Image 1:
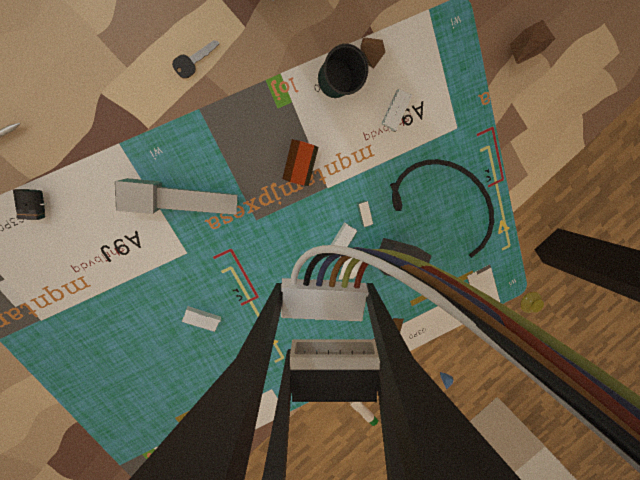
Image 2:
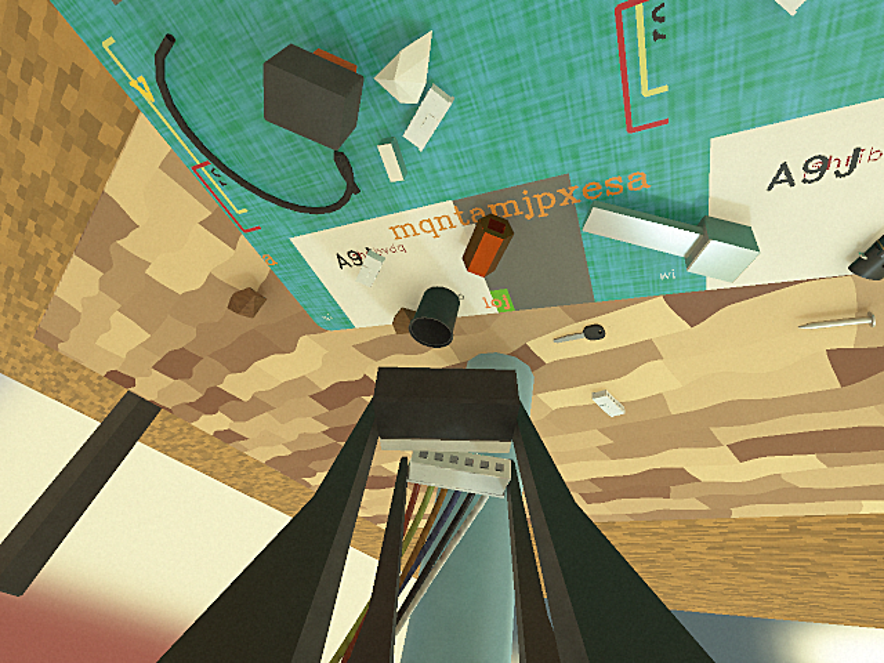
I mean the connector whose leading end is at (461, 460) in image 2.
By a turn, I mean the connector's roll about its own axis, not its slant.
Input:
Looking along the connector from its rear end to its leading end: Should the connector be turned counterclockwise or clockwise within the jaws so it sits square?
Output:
Clockwise

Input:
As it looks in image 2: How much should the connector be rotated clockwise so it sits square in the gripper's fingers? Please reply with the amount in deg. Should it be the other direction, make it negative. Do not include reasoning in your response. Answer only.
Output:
-5.5

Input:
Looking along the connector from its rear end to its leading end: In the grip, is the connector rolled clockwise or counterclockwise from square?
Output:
Counterclockwise

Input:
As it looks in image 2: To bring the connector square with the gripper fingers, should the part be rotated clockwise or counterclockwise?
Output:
Counterclockwise
